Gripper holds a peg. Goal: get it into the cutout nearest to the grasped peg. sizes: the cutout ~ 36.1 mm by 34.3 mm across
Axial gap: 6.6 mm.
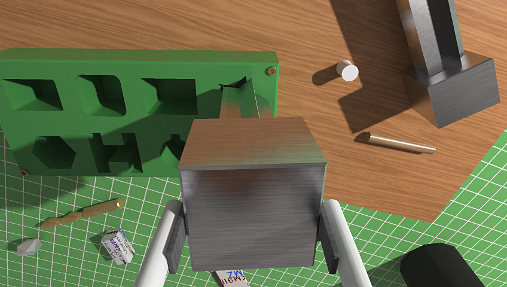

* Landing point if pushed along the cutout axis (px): (244,97)

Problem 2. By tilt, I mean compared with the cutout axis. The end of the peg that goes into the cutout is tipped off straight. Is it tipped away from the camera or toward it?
away

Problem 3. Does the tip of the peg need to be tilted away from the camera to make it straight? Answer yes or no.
no
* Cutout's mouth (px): (238,98)

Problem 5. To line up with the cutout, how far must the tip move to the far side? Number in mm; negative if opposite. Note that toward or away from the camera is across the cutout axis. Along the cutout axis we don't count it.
1.1
